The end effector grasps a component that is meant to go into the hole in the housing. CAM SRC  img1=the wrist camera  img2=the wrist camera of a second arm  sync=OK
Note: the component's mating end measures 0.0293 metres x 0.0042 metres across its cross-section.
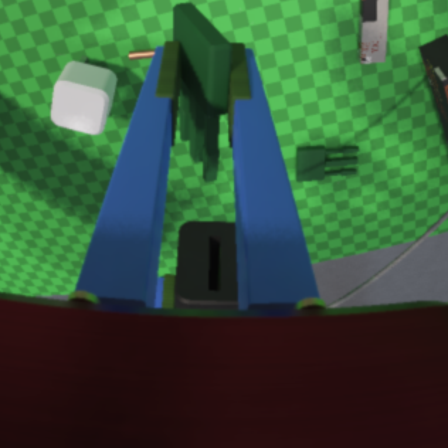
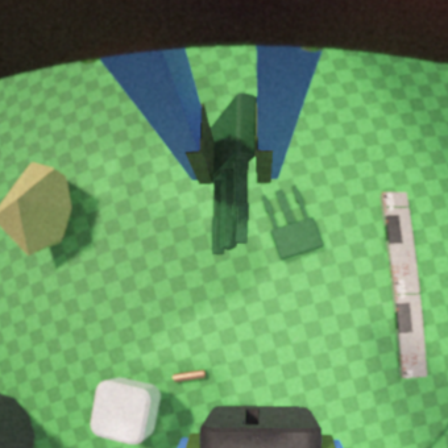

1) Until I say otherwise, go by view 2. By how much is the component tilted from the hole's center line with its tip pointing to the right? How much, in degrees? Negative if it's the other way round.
0
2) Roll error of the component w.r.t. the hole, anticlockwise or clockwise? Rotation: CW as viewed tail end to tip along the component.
Anticlockwise
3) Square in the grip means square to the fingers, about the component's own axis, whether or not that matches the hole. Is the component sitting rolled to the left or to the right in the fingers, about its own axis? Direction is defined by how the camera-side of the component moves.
Right
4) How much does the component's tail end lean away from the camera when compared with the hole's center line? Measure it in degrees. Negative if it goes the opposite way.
0
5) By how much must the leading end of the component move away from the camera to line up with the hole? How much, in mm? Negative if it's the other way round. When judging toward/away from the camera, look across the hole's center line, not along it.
-0.7
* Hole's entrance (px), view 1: [214, 262]
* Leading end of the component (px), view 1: [197, 157]
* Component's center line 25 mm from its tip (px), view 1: [198, 97]
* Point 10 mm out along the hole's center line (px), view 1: [215, 247]
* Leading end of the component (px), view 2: [228, 248]
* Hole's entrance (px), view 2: [251, 416]
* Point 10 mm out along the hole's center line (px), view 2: [251, 387]
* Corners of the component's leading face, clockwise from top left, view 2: [211, 254], [235, 241], [248, 242], [222, 254]
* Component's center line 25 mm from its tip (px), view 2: [229, 179]
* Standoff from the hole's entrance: 56.9 mm
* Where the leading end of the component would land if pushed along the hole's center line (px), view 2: [227, 415]
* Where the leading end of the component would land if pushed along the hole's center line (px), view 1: [195, 261]
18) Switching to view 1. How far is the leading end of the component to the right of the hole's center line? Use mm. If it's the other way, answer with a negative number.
-8.3
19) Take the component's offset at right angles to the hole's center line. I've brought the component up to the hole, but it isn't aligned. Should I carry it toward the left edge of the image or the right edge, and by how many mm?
The right edge, 8.3 mm
